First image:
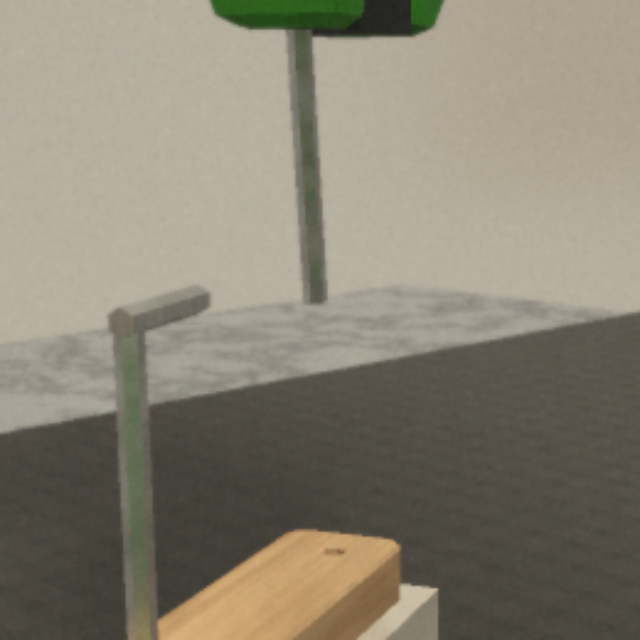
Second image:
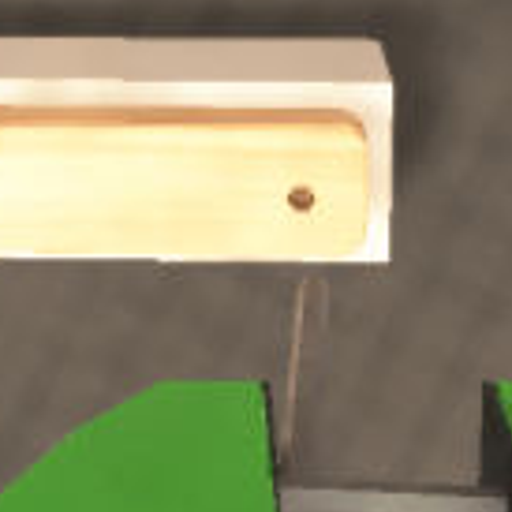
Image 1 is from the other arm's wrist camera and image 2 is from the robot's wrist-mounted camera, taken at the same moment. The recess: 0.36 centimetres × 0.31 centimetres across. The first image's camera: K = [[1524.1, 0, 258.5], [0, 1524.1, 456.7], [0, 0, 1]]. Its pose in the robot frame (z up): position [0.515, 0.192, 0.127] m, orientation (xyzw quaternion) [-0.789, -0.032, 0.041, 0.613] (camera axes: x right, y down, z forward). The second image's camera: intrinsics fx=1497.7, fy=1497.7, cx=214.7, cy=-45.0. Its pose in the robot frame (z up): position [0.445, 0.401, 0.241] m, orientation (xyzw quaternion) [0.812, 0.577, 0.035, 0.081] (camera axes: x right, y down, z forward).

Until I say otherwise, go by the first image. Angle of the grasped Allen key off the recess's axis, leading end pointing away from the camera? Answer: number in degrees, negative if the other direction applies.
2
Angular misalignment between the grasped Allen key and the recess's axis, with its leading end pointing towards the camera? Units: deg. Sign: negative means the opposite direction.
-2
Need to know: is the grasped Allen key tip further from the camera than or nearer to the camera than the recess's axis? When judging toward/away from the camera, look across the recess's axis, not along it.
further
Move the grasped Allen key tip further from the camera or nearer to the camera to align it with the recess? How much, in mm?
1.3 mm nearer
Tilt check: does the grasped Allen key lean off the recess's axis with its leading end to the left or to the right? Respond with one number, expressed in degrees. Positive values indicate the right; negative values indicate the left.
3
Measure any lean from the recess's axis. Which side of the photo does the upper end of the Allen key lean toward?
The left.
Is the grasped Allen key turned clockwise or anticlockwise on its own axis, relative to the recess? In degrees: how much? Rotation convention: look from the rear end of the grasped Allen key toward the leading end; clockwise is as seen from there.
Can't tell exactly from this view: somewhere between 22° clockwise and 13° anticlockwise. A closer look or another angle would help.
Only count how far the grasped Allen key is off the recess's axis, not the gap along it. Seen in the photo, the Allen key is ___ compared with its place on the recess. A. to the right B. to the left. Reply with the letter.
B
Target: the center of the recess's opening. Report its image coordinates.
(332, 550)
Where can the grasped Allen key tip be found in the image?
(315, 302)
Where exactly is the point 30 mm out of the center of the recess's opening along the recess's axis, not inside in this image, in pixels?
(329, 326)
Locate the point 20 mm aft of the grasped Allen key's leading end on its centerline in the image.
(305, 143)
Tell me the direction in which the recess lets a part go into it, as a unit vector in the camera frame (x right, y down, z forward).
[0.02, 0.97, 0.25]
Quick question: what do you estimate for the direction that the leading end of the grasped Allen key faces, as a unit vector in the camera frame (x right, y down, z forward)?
[0.07, 0.96, 0.28]
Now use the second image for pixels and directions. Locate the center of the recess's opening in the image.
(301, 199)
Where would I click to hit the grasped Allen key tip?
(314, 288)
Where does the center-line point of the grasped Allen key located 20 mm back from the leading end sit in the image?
(307, 371)
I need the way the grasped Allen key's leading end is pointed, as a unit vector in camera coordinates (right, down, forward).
[0.09, -0.15, 0.98]
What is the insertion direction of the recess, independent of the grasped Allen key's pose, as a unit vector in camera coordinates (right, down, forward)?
[0.04, -0.17, 0.98]
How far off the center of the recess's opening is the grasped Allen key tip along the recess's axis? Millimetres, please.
33.0 mm
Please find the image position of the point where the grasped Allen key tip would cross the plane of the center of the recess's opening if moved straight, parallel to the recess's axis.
(306, 183)
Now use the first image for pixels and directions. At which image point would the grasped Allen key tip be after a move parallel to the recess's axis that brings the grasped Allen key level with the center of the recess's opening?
(319, 548)
